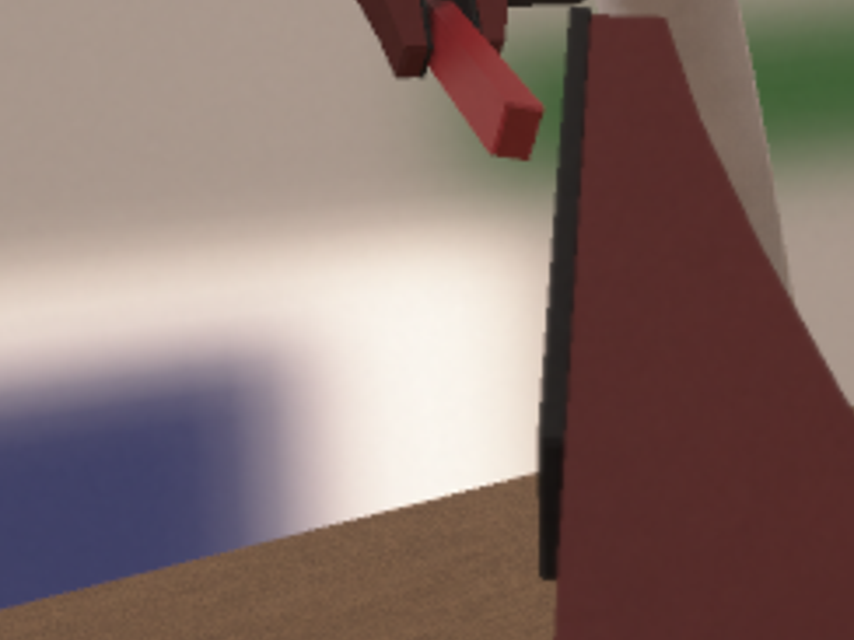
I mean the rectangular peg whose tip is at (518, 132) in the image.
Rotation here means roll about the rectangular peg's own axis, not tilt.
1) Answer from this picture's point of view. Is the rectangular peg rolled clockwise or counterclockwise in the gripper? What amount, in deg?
clockwise, 14.7 degrees
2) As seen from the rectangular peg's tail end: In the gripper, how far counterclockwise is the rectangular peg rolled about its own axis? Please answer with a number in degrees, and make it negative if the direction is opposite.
14.7
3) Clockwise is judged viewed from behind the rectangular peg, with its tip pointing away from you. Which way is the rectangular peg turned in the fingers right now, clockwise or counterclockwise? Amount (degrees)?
counterclockwise, 14.7 degrees
